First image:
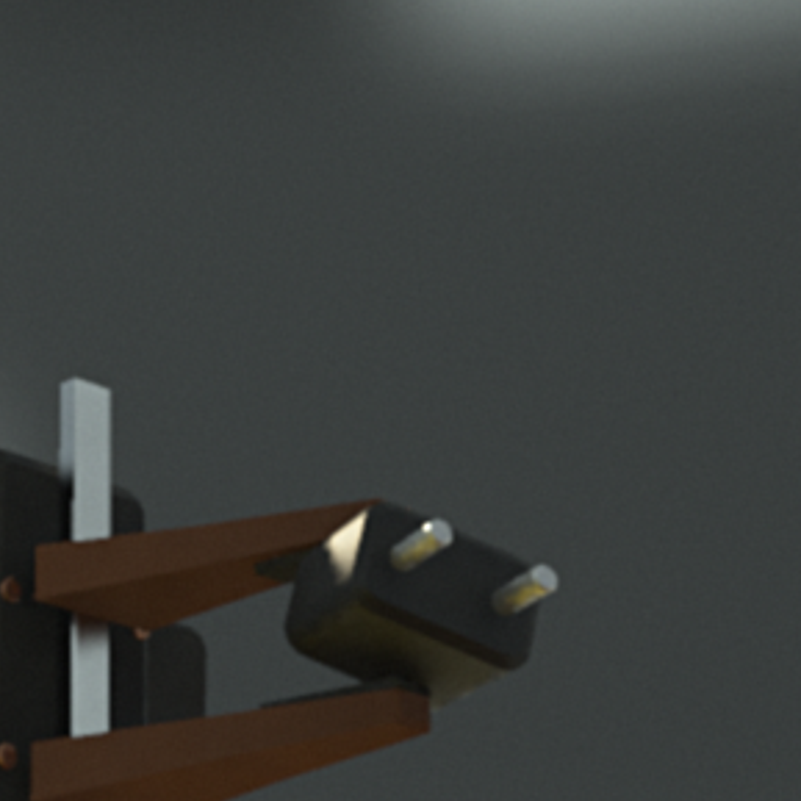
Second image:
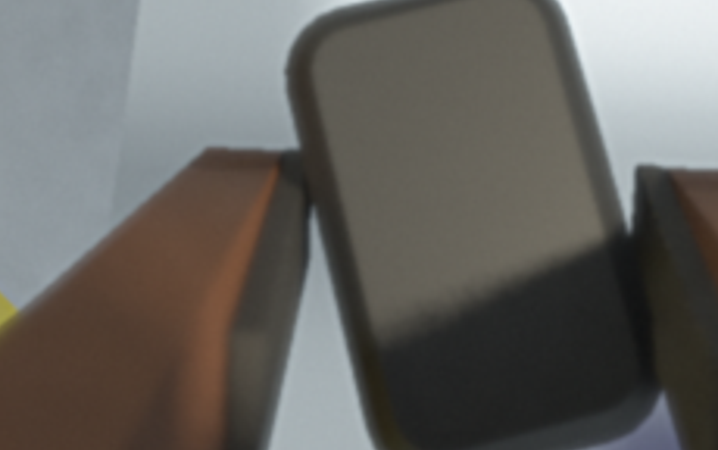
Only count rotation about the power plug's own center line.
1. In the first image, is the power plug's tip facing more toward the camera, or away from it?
Toward
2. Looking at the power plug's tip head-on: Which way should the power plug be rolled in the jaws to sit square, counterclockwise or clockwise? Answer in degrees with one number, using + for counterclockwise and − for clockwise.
+17
